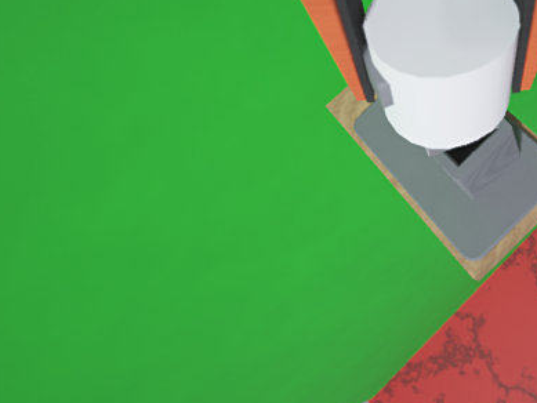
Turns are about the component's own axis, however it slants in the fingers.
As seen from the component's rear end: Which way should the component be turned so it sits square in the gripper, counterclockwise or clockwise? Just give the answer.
clockwise
